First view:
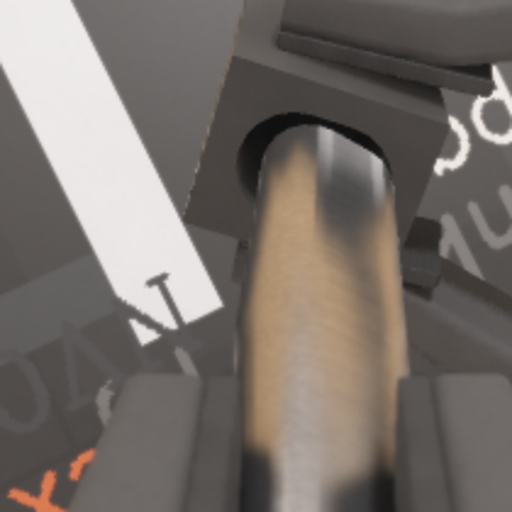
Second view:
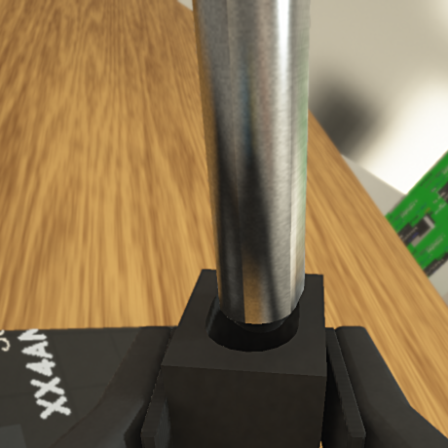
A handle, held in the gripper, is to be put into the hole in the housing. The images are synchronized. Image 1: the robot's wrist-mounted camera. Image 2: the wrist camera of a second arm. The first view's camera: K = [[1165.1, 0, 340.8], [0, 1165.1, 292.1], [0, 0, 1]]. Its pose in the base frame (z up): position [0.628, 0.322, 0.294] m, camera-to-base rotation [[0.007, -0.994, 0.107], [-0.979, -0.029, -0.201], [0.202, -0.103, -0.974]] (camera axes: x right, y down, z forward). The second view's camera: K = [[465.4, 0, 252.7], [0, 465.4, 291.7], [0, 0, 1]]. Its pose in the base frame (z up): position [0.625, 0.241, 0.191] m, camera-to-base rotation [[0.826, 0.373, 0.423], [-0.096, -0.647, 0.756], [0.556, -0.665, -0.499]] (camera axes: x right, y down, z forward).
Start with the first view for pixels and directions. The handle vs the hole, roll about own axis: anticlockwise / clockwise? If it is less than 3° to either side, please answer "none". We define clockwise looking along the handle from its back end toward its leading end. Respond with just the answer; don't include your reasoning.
Clockwise
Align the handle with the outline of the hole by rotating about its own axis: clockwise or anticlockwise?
Anticlockwise
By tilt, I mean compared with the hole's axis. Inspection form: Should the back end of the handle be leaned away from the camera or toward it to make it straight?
The back end should be leaned 2° toward the camera.
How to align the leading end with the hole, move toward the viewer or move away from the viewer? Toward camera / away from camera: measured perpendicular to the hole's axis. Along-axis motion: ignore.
Away
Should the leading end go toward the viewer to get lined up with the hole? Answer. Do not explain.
No
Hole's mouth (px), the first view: (314, 174)
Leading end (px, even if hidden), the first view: (327, 167)
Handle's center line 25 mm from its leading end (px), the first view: (325, 257)
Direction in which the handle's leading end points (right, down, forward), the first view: [0.00, -0.48, 0.88]
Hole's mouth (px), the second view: (253, 313)
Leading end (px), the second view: (263, 314)
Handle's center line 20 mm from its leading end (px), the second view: (259, 193)
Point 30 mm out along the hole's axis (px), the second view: (251, 121)
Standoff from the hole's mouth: 0.7 mm
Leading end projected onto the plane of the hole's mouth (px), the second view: (263, 318)
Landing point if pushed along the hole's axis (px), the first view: (327, 165)
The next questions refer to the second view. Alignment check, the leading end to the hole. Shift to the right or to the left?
Left
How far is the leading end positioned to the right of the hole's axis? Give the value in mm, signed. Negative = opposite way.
1.6
